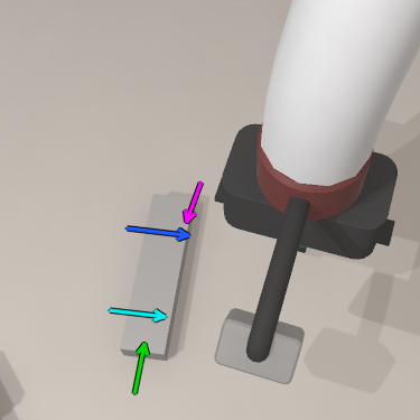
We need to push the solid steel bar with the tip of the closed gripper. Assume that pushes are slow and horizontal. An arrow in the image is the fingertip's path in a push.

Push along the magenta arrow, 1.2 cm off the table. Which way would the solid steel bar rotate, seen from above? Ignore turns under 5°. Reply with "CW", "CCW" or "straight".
straight
